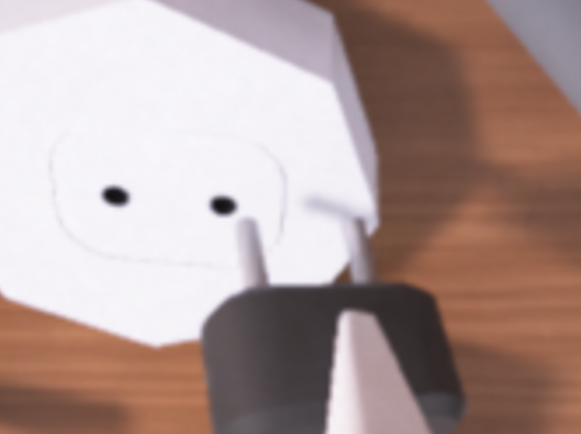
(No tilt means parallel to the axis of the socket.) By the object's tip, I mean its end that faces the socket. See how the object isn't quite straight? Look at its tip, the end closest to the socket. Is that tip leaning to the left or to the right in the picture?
Left
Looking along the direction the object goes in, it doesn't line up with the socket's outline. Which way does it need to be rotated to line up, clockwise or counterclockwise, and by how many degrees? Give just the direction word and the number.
counterclockwise 9
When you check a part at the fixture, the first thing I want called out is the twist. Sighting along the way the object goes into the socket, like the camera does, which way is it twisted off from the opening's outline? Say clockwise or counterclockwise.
clockwise
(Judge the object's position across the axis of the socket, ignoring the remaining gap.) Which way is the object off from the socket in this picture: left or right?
right
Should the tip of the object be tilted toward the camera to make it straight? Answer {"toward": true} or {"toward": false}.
{"toward": false}
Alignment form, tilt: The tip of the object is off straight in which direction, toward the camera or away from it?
The tip is off straight by 11° toward the camera.
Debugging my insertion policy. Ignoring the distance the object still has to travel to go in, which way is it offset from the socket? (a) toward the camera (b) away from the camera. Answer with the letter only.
a
